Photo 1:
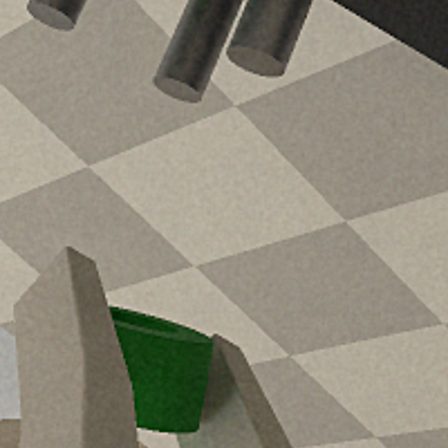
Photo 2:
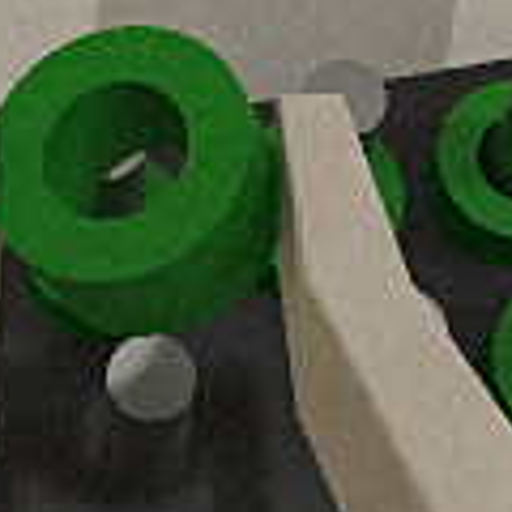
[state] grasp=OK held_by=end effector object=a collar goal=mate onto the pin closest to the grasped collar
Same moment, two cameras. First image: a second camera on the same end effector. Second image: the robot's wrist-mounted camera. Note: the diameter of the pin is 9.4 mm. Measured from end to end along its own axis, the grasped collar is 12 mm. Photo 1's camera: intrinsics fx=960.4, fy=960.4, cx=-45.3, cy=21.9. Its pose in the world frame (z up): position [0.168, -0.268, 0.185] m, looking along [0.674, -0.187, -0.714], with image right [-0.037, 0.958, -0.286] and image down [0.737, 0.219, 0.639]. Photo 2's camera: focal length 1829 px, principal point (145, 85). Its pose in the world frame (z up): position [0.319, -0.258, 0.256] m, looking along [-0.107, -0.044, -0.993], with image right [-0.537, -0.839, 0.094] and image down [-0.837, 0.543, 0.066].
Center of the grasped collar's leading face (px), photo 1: (137, 320)
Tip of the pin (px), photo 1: (255, 61)
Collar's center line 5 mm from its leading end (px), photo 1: (130, 355)
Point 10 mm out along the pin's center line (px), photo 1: (232, 117)
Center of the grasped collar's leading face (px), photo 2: (158, 212)
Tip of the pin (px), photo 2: (151, 377)
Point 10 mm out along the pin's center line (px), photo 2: (152, 352)
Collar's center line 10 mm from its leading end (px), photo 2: (122, 161)
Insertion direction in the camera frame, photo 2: [-0.01, 0.40, 0.92]
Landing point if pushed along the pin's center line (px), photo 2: (151, 351)
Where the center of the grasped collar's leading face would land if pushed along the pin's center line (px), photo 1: (243, 63)
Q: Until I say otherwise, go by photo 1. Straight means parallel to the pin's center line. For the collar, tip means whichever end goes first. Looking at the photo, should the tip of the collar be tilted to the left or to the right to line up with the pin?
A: To the right.
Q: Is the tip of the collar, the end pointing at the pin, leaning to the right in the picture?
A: No
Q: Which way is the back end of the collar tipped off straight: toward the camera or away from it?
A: The back end is tipped away from the camera.
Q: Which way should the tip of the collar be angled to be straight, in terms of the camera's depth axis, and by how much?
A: Away from the camera, 14.4°
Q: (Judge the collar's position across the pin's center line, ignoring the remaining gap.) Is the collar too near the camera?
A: No
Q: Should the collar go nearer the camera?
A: Yes
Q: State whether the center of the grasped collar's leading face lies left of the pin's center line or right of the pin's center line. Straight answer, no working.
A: Left
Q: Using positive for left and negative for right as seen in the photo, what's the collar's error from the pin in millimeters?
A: +1.6 mm
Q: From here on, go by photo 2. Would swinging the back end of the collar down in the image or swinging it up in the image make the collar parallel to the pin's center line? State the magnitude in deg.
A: Down, 5.4 degrees
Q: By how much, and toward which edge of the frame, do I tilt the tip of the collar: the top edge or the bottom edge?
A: 5.4° toward the top edge
